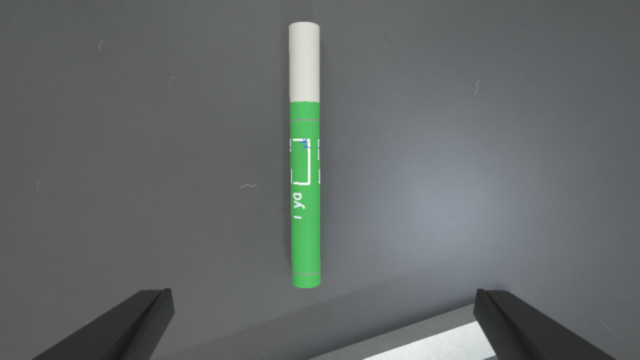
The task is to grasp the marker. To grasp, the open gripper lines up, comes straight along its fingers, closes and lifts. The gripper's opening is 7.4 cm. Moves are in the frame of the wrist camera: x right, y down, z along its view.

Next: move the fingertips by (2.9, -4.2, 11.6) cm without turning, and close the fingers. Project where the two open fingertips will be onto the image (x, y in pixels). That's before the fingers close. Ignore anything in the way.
(307, 158) and (440, 157)

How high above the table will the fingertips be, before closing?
0.5 cm

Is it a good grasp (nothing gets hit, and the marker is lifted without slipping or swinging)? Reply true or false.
false

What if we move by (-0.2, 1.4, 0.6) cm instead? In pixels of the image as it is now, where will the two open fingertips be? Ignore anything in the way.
(173, 346) and (455, 347)
